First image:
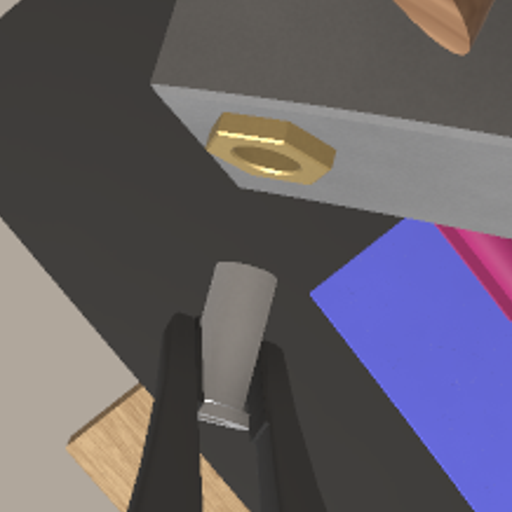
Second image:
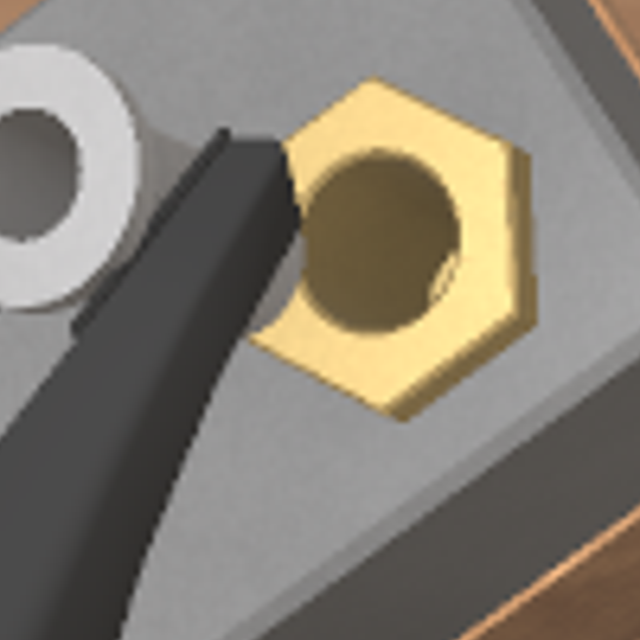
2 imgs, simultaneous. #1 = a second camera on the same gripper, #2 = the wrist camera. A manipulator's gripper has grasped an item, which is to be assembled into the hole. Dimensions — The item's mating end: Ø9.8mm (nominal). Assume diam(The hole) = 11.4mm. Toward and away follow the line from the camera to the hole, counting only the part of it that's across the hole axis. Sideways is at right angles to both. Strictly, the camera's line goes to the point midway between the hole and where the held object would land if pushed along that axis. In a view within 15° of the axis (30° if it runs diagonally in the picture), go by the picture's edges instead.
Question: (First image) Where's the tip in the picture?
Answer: [247, 272]

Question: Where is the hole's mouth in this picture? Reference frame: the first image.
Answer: [266, 160]

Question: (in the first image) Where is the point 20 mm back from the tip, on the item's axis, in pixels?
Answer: [213, 394]

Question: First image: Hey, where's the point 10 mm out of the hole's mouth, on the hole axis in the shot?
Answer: [250, 217]

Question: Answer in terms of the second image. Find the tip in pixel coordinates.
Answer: [228, 256]

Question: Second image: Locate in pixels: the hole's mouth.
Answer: [373, 241]

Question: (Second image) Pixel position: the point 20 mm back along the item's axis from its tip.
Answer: [60, 189]

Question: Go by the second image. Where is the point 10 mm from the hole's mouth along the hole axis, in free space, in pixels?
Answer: [310, 208]

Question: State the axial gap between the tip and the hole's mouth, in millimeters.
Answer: 19.9 mm

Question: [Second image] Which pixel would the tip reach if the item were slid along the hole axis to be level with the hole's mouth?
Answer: [362, 318]

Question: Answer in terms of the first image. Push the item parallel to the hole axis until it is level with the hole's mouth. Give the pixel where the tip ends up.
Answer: [279, 155]

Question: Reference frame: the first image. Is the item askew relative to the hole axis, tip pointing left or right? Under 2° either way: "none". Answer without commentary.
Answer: none

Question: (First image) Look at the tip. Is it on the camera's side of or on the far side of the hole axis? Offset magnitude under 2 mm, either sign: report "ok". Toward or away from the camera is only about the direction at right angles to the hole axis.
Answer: Camera's side

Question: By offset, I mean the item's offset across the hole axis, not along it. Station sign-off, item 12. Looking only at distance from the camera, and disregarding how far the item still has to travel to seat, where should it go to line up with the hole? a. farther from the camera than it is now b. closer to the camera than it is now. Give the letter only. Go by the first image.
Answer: a
